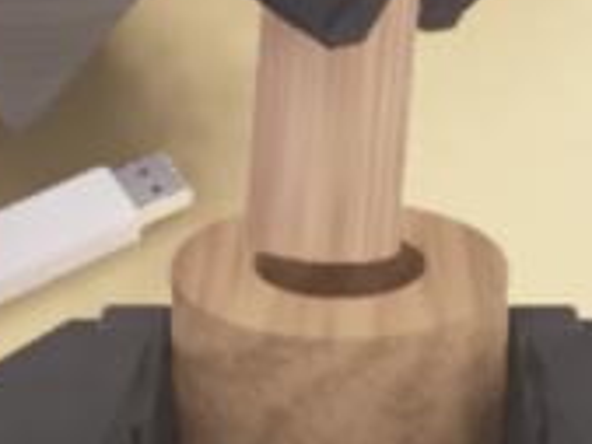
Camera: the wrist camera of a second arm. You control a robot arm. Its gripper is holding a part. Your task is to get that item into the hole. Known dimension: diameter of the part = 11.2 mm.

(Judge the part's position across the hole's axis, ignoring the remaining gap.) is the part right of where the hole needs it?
no
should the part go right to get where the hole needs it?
yes
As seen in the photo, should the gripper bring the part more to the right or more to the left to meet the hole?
It should bring it more to the right.
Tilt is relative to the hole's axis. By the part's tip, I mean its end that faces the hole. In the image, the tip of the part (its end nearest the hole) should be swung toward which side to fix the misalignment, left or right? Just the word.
right
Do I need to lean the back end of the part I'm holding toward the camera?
Yes.
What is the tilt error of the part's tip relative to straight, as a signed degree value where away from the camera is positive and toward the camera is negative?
-10.0°
